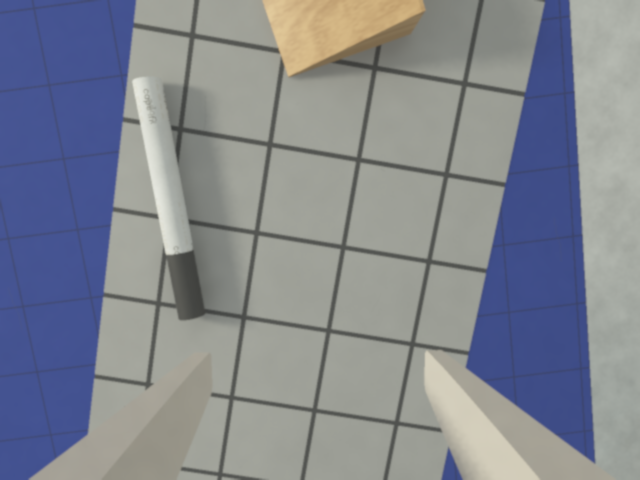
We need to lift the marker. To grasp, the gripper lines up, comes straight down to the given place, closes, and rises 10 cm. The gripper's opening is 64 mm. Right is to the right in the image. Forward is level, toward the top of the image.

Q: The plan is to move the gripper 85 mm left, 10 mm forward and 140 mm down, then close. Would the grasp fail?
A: No.

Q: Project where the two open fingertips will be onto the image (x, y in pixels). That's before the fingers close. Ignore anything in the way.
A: (123, 260) and (229, 259)

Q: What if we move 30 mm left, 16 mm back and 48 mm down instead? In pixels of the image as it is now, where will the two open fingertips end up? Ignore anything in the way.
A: (167, 358) and (323, 357)

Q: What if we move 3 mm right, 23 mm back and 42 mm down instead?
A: (245, 381) and (406, 380)

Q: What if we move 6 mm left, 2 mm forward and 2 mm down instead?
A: (193, 360) and (403, 358)

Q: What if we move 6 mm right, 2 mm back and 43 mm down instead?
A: (252, 331) and (414, 329)

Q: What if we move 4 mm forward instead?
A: (211, 357) and (425, 355)

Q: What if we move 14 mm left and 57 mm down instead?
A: (210, 315) and (361, 314)
